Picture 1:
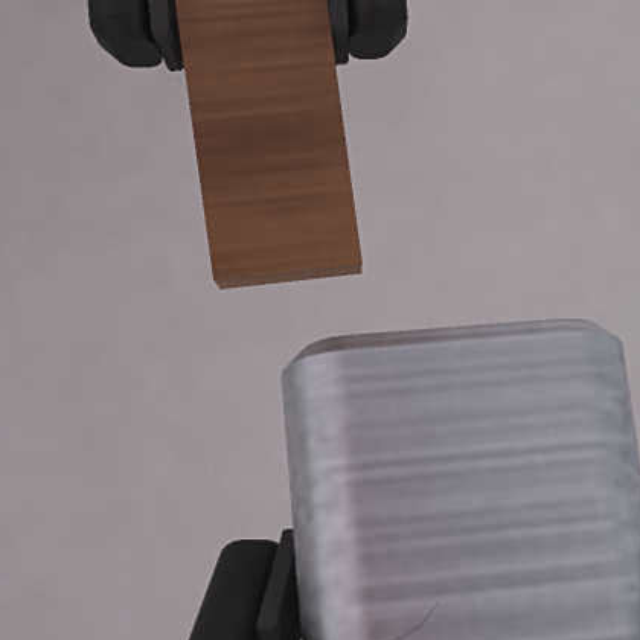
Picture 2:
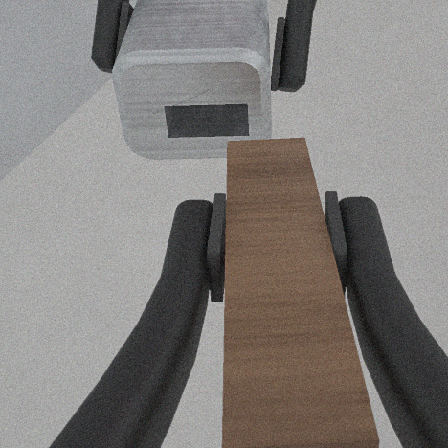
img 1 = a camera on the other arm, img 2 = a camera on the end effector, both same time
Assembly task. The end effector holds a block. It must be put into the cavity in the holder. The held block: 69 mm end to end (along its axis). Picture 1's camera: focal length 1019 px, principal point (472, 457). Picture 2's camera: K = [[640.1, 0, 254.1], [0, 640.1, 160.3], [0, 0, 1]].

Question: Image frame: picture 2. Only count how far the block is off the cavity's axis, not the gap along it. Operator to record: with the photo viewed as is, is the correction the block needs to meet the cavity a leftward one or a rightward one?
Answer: Leftward
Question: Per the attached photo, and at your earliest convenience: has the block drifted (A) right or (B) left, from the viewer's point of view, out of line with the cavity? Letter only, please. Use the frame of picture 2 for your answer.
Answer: A
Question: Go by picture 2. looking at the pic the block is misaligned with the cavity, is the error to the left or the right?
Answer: to the right
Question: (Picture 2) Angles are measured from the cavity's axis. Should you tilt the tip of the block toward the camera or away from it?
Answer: toward
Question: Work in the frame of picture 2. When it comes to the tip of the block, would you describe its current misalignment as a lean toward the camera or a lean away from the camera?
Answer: Away
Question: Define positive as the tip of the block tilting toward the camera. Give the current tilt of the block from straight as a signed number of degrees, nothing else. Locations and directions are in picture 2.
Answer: -12
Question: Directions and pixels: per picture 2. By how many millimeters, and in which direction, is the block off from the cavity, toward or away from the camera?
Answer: 1.2 mm toward the camera
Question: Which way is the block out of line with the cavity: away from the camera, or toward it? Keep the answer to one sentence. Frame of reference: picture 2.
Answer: It is out of line toward the camera.
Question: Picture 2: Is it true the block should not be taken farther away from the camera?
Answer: No
